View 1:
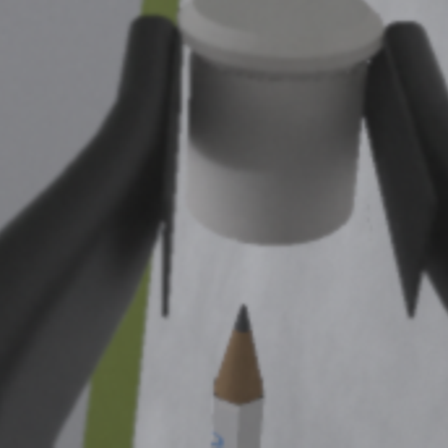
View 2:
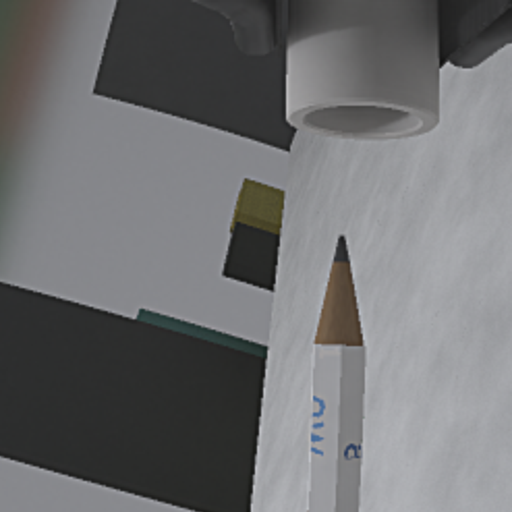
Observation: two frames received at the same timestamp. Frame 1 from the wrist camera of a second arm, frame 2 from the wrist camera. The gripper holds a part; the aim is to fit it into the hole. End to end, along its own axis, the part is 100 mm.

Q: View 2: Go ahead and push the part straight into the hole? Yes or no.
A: Yes. It's lined up and straight, so guide it straight in.
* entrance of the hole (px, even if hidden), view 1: [269, 203]
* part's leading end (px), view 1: [243, 306]
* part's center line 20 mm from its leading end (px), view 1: [237, 414]
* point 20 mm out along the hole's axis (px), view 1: [260, 328]
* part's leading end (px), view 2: [342, 235]
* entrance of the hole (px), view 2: [362, 122]
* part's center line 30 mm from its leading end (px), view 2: [334, 456]
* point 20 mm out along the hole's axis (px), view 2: [359, 265]
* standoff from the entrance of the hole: 16 mm
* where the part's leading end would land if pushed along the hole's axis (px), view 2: [344, 120]
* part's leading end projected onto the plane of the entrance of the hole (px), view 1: [249, 203]
